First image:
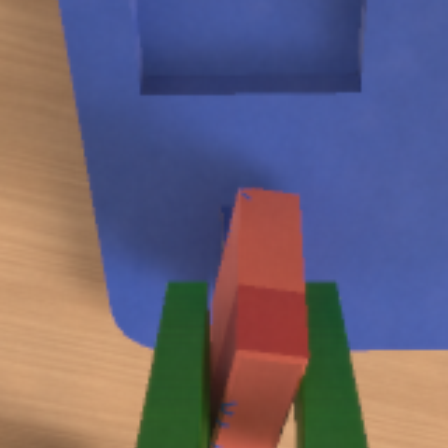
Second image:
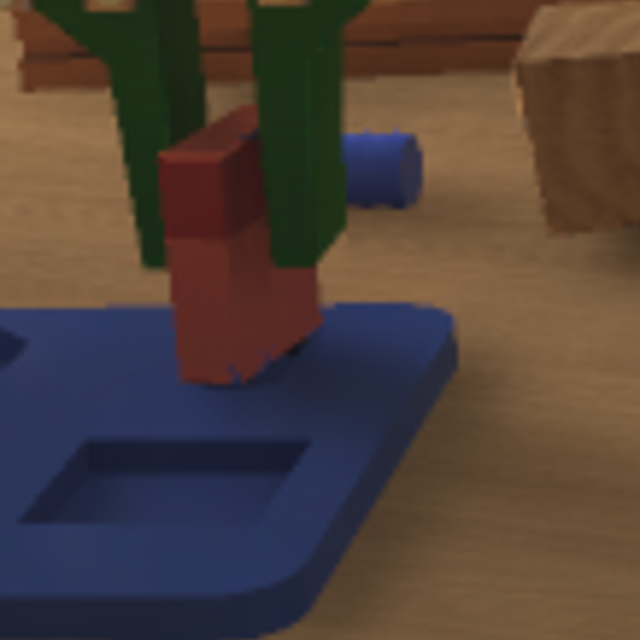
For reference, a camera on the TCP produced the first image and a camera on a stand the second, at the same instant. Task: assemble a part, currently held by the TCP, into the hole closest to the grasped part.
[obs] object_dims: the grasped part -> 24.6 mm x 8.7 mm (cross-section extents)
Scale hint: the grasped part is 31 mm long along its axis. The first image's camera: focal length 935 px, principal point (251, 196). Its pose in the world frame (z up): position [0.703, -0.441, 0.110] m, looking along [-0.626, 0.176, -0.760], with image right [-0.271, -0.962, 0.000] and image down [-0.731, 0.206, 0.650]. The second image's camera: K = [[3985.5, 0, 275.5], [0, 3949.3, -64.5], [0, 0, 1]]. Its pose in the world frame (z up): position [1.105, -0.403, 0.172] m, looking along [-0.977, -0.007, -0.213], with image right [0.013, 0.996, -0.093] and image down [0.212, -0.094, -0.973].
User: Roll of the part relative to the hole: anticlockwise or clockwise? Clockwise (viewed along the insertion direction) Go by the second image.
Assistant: clockwise
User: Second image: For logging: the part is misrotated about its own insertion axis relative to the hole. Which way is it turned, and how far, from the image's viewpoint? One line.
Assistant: clockwise 12 degrees
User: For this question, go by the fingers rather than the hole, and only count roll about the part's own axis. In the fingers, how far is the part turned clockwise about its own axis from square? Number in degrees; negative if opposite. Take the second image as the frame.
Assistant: 11
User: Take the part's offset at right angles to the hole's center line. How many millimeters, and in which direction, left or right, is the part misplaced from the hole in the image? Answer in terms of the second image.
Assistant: 1.4 mm, left
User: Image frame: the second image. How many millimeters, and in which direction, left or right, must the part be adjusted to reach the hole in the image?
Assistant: 1.4 mm, right
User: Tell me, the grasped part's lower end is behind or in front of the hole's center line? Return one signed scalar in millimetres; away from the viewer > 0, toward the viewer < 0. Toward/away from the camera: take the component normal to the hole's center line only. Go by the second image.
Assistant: -5.0
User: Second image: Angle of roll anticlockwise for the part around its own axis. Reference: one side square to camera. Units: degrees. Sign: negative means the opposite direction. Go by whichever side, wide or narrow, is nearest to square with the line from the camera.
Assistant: -28
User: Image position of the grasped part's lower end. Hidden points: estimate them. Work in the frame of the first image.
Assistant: (253, 248)
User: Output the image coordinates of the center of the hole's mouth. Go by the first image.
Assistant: (254, 266)
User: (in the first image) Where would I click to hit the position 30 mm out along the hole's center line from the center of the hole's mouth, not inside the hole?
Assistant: (254, 427)
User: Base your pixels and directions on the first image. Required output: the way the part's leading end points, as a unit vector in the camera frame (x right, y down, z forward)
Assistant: [0.00, -0.65, 0.76]
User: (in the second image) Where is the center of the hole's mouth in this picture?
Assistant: (263, 353)
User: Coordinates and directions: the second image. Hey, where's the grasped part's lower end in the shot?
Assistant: (252, 355)
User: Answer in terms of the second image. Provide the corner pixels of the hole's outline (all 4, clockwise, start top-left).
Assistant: (251, 322), (321, 321), (275, 385), (202, 385)
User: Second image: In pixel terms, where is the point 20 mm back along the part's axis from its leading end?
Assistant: (238, 210)
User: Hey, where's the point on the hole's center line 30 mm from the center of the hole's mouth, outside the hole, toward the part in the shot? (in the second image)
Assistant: (241, 136)
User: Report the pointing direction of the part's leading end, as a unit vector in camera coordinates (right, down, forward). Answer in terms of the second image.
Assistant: [0.09, 0.97, 0.21]
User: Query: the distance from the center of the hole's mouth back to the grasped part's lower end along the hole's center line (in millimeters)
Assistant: 1.4
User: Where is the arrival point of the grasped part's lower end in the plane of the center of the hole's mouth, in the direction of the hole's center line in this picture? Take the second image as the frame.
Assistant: (253, 366)
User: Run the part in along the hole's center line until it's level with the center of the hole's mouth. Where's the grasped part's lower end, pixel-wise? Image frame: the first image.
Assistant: (253, 242)
